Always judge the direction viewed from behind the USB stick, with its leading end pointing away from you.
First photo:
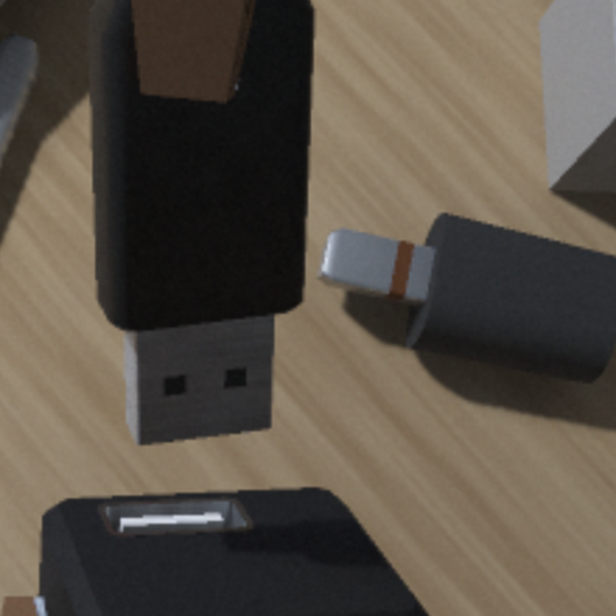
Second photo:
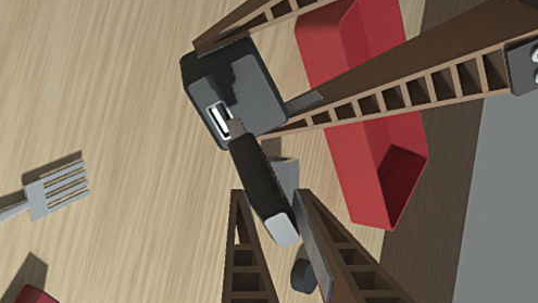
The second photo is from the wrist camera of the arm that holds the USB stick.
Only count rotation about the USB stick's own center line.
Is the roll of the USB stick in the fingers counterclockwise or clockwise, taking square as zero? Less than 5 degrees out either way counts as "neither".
counterclockwise
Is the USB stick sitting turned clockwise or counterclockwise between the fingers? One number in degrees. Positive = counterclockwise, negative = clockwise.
29
